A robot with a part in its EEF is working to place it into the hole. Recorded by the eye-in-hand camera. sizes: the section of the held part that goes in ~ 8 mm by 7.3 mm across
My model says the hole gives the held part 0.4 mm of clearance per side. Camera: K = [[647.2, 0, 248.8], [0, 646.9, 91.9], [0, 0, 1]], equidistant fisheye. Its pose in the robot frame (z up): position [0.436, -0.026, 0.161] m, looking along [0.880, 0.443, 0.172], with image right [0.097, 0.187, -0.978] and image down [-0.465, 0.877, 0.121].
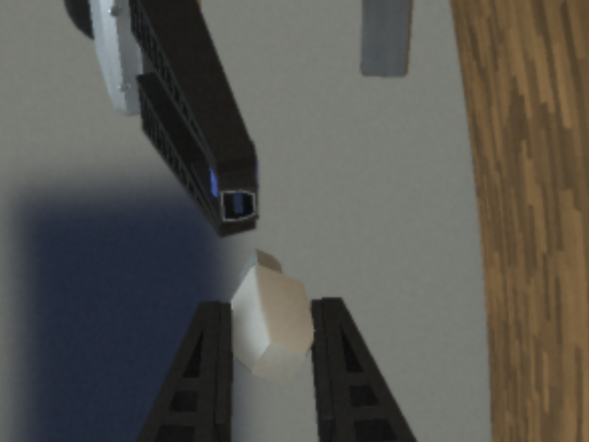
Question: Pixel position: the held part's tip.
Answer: (261, 267)

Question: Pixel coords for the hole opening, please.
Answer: (238, 205)

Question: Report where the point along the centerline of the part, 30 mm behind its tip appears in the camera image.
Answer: (274, 343)

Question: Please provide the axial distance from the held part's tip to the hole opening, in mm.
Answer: 25.5 mm

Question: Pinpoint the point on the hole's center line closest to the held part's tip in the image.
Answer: (247, 268)

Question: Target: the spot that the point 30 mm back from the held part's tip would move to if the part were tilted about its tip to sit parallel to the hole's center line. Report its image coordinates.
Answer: (276, 363)

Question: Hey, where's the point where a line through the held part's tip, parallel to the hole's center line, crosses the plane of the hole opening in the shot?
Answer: (250, 204)

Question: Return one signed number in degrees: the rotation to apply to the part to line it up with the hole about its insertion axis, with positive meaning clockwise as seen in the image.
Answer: -31

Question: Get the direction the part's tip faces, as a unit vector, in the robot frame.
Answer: [0.96, 0.18, 0.21]

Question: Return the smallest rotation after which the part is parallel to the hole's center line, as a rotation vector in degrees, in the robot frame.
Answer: [2, 1, -10]

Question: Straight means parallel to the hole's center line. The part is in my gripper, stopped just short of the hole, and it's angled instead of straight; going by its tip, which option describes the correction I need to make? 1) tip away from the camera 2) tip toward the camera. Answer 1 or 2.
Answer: 2

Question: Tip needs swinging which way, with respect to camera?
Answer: Toward the camera.

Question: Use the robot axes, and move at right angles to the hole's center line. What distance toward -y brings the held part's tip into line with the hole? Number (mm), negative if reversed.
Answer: 0.6

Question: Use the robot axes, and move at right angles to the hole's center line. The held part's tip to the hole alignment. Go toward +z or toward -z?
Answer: +z

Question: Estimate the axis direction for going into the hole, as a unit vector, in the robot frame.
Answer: [0.98, 0.00, 0.19]

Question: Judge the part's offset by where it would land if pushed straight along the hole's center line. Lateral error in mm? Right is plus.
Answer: 3.3 mm

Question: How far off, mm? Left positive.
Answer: -3.3 mm

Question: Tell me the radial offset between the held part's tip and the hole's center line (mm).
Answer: 3.3 mm
